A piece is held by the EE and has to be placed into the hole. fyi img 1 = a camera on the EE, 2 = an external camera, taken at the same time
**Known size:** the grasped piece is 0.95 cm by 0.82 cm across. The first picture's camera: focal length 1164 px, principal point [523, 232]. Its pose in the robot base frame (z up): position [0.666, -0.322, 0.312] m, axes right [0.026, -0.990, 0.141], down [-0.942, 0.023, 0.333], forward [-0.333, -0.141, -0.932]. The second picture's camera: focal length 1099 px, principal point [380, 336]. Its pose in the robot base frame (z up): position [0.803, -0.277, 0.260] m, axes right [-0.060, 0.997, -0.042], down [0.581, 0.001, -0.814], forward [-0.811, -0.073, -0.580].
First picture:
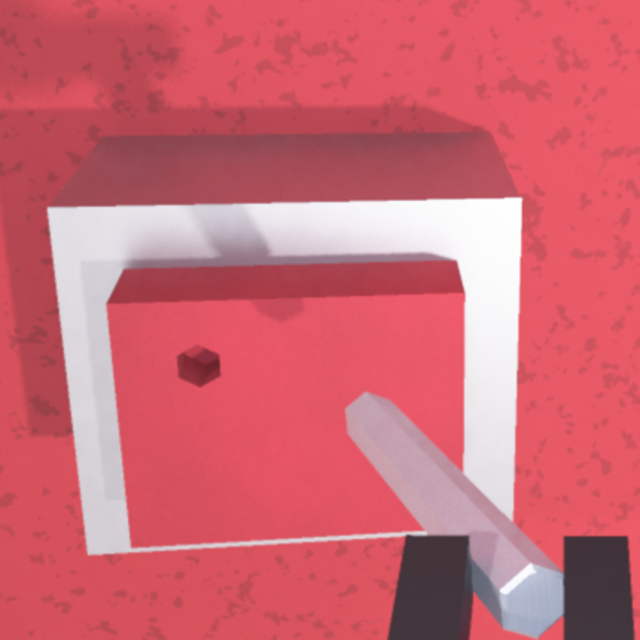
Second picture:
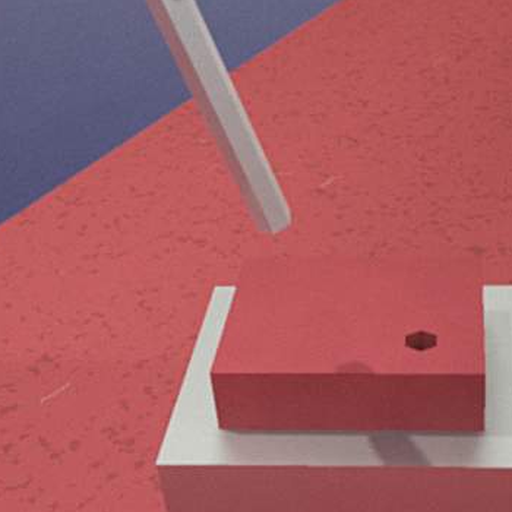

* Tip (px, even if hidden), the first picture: [368, 416]
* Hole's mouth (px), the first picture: [198, 366]
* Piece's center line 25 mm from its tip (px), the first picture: [405, 458]
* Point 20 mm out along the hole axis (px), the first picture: [186, 410]
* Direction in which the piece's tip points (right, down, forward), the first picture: [-0.36, -0.12, 0.92]
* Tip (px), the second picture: [275, 223]
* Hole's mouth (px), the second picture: [421, 340]
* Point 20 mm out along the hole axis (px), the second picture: [419, 280]
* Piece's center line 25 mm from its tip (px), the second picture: [238, 145]
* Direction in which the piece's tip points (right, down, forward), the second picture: [0.28, 0.66, 0.70]
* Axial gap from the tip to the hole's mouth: 43 mm
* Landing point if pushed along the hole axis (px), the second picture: [291, 361]
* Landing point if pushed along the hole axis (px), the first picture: [364, 319]
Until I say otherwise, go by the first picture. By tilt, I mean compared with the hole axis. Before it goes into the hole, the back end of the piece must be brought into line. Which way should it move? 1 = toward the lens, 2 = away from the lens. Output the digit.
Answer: 2
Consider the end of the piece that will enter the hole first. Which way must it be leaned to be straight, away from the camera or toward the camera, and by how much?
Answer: Toward the camera, 14°
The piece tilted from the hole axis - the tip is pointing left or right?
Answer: Left
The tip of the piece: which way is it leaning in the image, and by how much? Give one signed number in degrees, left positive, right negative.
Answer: 11°
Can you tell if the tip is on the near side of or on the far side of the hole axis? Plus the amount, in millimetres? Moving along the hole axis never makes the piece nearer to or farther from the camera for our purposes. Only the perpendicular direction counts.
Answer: 15 mm to the near side
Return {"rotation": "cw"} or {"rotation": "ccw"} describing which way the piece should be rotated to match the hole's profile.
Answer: {"rotation": "cw"}
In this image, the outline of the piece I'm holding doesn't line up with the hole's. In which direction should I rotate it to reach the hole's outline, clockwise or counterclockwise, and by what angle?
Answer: Clockwise, 3°.
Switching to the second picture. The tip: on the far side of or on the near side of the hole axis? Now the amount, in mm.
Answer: 5 mm to the near side
